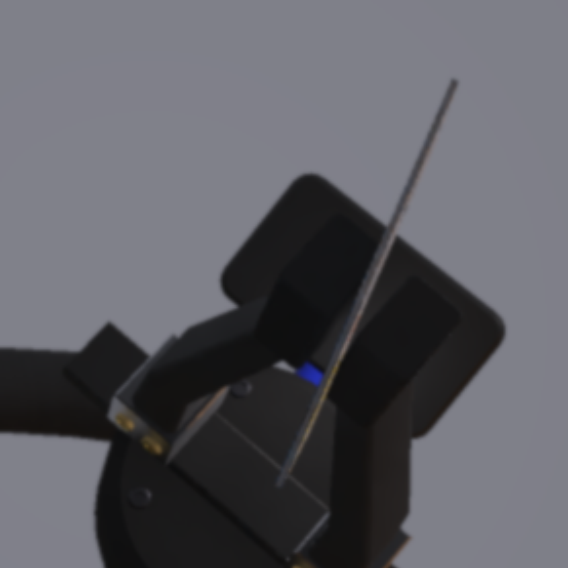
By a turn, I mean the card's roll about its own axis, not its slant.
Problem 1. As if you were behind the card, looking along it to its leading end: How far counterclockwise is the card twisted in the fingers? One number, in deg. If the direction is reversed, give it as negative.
-17
